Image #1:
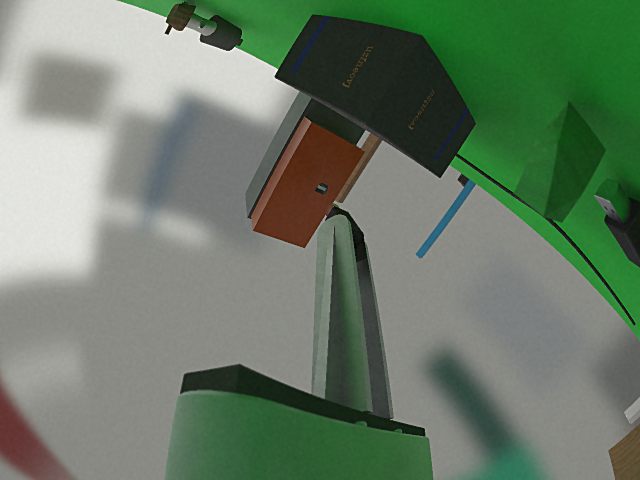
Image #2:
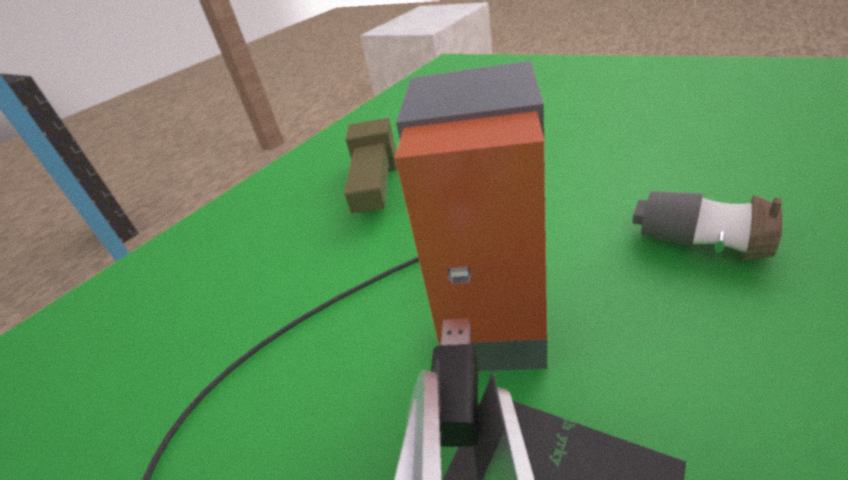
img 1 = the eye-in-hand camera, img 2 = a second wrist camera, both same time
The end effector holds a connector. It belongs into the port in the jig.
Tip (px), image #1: (331, 207)
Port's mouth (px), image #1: (322, 188)
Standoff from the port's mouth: 26.7 mm
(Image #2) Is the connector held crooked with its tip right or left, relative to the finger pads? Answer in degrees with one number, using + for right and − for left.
0
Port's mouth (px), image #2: (459, 275)
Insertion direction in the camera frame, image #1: [-0.26, -0.55, 0.79]
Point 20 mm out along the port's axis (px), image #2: (457, 315)
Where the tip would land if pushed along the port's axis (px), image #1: (320, 190)
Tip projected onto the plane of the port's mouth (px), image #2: (459, 271)
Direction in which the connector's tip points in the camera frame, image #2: [0.08, -0.62, 0.78]
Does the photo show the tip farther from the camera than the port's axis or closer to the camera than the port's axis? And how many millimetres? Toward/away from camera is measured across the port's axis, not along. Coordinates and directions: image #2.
Closer, 2.1 mm
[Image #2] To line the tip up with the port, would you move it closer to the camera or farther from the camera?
Farther
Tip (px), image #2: (457, 326)
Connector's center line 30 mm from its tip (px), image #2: (453, 410)
